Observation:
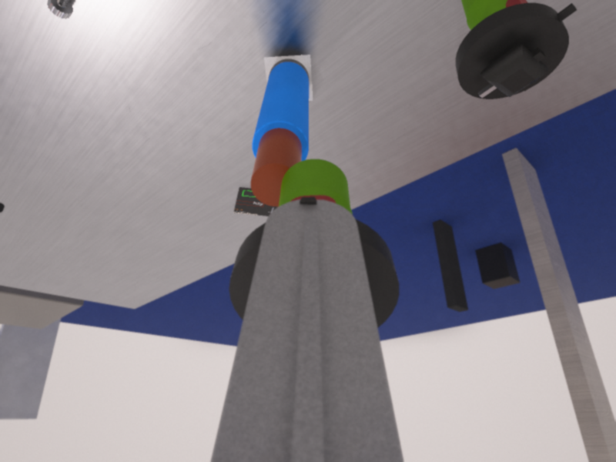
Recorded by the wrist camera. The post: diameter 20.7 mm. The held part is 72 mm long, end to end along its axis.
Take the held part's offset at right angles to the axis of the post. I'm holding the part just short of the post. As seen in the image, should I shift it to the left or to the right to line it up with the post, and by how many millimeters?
To the left, 16.1 mm
